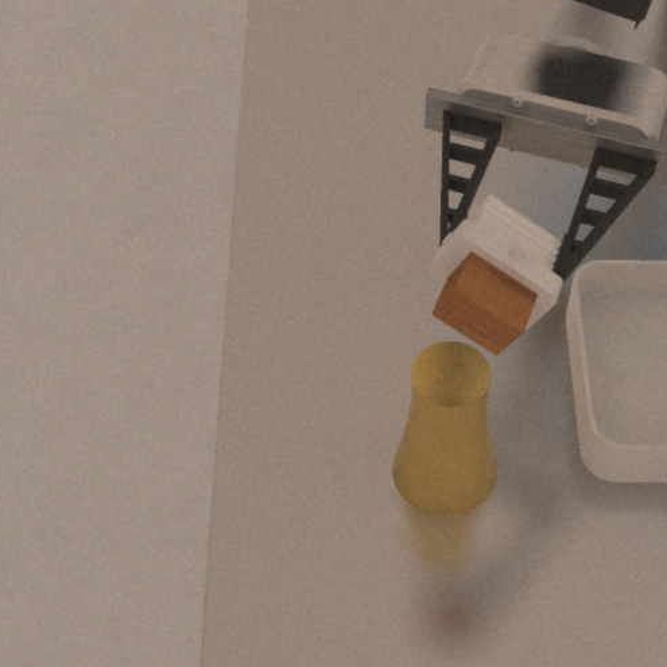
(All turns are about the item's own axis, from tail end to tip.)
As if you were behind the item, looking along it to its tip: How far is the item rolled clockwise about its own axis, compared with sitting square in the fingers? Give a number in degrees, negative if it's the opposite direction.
-26
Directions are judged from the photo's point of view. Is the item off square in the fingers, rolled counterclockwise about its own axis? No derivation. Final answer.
no
